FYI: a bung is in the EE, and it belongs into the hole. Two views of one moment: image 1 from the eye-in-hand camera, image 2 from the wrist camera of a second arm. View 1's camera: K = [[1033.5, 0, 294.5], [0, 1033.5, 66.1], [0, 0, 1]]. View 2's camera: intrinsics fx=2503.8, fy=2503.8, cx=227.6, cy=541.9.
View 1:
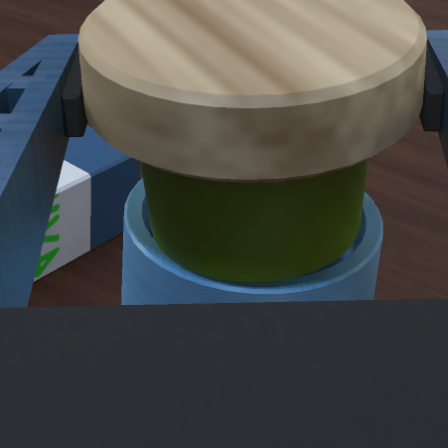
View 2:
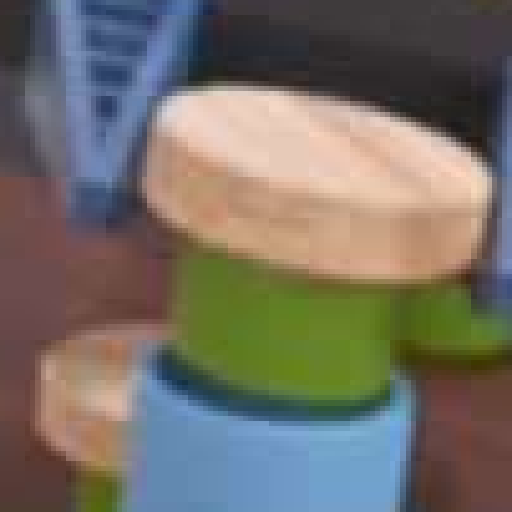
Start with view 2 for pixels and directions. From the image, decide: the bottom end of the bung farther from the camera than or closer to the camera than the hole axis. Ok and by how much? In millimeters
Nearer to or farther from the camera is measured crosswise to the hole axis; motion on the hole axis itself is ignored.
3.6 mm farther
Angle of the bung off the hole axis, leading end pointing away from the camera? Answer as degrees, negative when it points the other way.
0
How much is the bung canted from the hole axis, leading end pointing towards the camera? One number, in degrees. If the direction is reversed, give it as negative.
0
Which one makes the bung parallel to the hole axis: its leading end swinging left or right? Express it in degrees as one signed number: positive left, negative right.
-5
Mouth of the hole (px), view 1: [254, 211]
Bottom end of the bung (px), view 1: [255, 217]
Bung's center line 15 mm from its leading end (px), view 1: [254, 118]
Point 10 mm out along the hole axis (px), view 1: [260, 147]
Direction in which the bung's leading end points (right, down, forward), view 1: [-0.01, 0.90, 0.43]
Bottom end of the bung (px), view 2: [277, 356]
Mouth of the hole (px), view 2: [274, 376]
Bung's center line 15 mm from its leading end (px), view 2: [302, 245]
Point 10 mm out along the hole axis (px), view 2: [283, 301]
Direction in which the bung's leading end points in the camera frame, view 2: [-0.19, 0.89, 0.41]
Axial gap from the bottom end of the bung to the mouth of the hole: 1.4 mm
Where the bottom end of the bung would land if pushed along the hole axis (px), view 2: [276, 367]
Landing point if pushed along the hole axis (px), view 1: [255, 226]
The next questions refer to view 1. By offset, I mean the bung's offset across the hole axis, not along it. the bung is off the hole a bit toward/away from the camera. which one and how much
toward, 3.6 mm
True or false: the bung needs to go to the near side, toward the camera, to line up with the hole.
False
